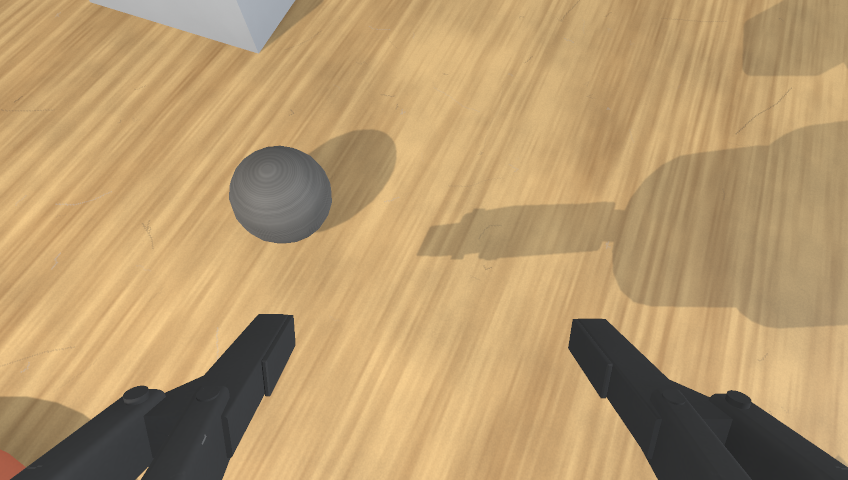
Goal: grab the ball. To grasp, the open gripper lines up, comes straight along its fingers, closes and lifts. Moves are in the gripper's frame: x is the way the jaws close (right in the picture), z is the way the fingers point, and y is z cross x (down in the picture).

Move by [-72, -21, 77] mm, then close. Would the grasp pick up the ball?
Yes

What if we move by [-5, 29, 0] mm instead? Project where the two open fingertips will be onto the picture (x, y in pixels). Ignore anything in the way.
[285, 404] and [543, 406]

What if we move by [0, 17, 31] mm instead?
[318, 326] and [536, 329]

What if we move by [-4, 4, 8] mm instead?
[291, 328] and [549, 331]

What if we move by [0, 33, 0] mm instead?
[301, 415] and [556, 417]
